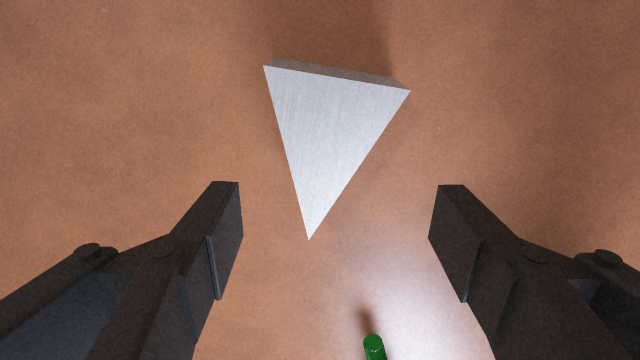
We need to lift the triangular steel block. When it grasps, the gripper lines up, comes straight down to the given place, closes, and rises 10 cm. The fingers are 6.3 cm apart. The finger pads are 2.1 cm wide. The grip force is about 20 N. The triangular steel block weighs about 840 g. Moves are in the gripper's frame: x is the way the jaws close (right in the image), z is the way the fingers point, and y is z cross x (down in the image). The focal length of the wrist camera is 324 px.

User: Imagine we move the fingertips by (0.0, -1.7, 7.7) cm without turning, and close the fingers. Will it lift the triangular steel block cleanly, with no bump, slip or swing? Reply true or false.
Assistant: false

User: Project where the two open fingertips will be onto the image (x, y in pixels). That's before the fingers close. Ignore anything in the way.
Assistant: (269, 104) and (390, 106)

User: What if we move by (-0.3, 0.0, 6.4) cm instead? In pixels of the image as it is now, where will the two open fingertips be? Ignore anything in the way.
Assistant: (261, 143) and (385, 145)

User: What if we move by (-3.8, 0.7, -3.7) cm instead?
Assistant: (48, 314) and (316, 316)

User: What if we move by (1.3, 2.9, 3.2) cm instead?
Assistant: (291, 229) and (428, 231)

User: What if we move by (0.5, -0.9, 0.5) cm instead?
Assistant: (256, 178) and (447, 181)

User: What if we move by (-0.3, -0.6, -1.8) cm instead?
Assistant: (215, 225) and (448, 228)

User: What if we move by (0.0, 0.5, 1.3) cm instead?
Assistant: (250, 202) and (419, 205)

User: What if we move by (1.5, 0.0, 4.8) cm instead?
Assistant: (297, 156) and (432, 158)
